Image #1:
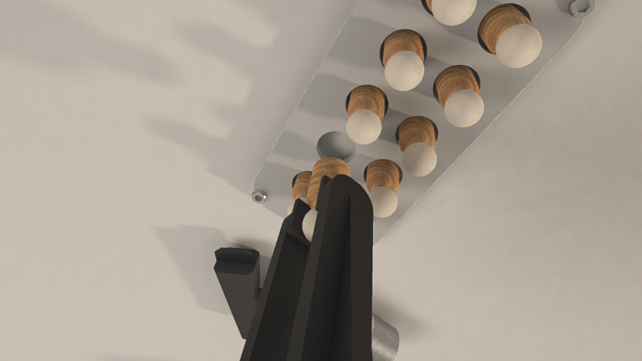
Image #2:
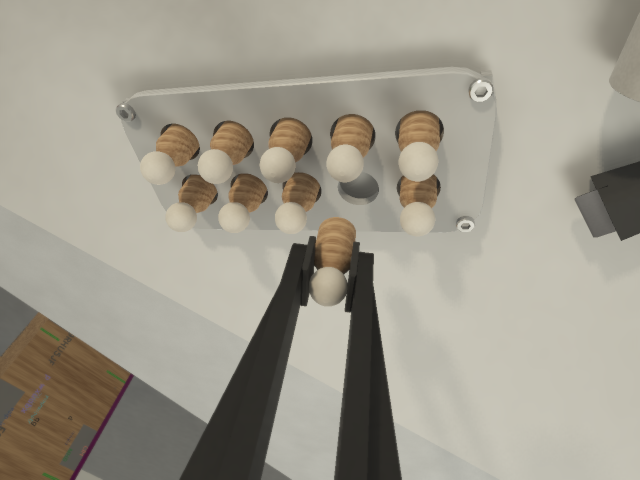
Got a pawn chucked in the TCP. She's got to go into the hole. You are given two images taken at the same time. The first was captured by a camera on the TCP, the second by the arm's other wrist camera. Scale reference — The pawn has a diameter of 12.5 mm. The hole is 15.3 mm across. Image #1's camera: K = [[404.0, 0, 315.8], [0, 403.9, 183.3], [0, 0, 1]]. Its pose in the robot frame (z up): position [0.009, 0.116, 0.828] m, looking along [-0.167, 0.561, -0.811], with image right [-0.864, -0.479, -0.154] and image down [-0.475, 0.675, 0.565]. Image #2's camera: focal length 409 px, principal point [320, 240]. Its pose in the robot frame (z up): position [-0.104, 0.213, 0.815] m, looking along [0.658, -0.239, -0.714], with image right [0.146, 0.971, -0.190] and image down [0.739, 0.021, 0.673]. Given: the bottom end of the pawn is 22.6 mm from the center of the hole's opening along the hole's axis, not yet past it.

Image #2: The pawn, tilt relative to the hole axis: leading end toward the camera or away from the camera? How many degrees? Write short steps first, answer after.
If it were straight, the pawn would be seen about 43° from end-on
It's seen about 39° from end-on
Its back end leans 43 - 39 = 4° toward the camera, so its leading end points away from the camera
Answer: away, 4°

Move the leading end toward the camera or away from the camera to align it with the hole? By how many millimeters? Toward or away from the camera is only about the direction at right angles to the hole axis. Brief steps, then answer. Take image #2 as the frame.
Image #2: leading end at [337, 231], hole at [358, 188]
Image #1: leading end at [331, 171], hole at [336, 148]
Let g be the gap along the axis, d the offset away from image #2's camera, and s the offset to the right in image #2
s ≈ -3.7 mm
In image #2 it looks 15.1 mm out along the axis: 0.59 g + 0.81 d + 0.02 s = 15.1
In image #1 it looks 7.6 mm out along the axis: 0.51 g - 0.5 d + 0.71 s = 7.6
Solving: g = 22.4 mm, d = 2.4 mm
Answer: toward, 2.4 mm

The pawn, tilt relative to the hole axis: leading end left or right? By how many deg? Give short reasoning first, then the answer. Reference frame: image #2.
Leading end at [337, 231]
30 mm back along its center line: [326, 298]
If it were straight, that would be at [320, 301]
The difference has a component of 5.0 px right
At about 3.59 px/mm, that's 5.0 / 3.59 = 1.4 mm
Its back end leans asin(1.4 / 30) = 3° that way, so its leading end points left
Answer: left, 3°

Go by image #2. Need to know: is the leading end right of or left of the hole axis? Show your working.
Leading end at [337, 231], hole at [358, 188]
Gap along the axis ≈ 22.6 mm
Pushed straight in, it lands at [347, 191]
Its miss has a component of 10.1 px left
Scale that way ≈ 2.7 px/mm
Offset = 10.1 / 2.7 = 3.7 mm
Answer: left
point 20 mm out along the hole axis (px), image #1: [329, 177]
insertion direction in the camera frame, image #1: [0.15, -0.57, 0.81]
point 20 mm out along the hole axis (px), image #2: [350, 223]
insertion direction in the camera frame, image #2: [0.19, -0.67, 0.71]
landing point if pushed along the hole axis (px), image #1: [338, 139]

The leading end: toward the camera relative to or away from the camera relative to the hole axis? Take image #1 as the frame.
toward

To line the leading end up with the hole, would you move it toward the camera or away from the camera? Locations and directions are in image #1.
away

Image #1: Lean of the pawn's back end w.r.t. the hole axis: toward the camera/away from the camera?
away

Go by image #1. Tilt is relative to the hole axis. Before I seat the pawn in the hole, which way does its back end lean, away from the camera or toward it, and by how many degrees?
Away from the camera, by 4 degrees.
